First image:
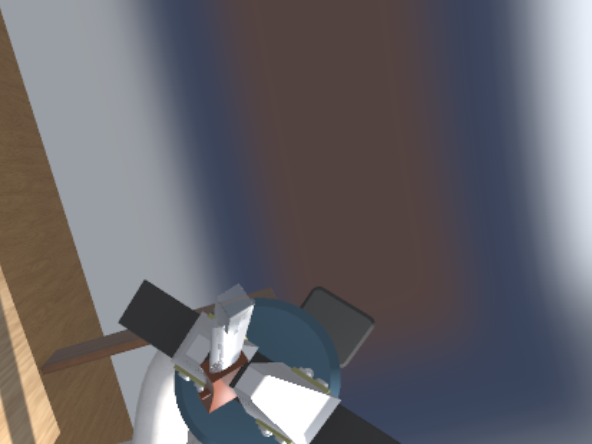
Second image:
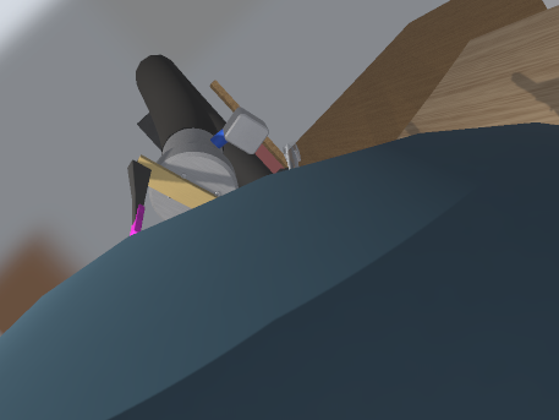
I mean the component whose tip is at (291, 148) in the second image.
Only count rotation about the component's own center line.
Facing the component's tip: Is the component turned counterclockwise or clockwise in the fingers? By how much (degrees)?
clockwise, 23 deg

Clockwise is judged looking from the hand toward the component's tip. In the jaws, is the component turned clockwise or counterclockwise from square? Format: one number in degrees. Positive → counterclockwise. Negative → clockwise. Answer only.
23

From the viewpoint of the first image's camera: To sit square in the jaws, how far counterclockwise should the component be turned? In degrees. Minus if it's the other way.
23
